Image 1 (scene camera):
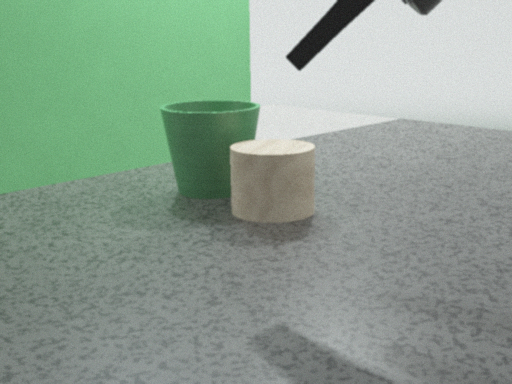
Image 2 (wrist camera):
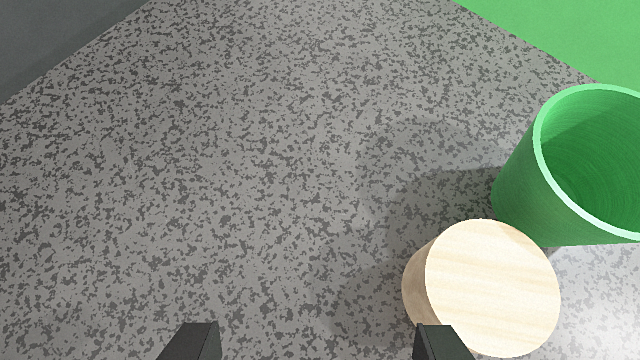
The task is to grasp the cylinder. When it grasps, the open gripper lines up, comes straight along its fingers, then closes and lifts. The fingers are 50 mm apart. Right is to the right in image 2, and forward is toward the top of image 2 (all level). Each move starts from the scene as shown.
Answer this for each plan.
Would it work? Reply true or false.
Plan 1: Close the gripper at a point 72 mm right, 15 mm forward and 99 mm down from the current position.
false
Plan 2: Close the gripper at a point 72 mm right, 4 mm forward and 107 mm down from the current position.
false
